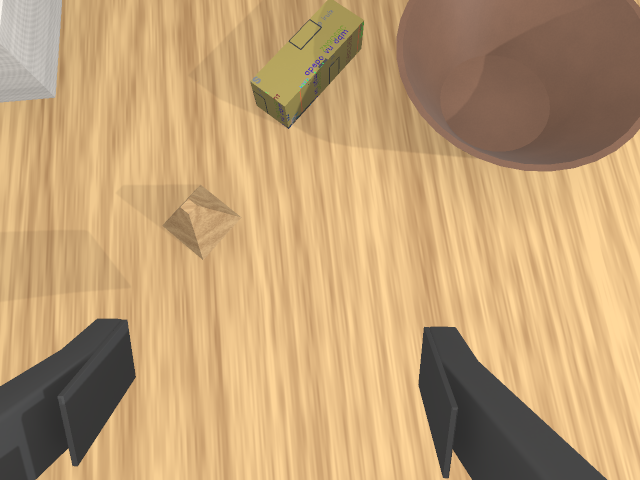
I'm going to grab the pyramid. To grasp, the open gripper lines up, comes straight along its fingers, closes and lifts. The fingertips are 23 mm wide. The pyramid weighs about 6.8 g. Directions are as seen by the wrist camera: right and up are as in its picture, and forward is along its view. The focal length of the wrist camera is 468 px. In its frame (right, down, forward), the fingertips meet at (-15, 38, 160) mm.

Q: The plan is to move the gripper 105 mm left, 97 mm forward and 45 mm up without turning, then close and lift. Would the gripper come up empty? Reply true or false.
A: true

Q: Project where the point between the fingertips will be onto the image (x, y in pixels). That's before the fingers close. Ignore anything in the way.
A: (101, 228)

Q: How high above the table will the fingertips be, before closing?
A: 11 mm

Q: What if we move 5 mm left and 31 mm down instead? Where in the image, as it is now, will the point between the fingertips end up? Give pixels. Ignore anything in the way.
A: (259, 441)

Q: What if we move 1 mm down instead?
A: (275, 353)

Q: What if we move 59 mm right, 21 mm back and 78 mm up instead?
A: (468, 106)

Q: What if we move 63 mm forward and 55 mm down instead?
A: (287, 435)

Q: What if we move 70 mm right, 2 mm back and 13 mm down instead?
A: (481, 392)

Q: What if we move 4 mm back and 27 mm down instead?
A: (274, 435)

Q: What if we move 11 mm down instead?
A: (273, 384)

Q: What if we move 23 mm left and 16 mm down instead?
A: (208, 398)
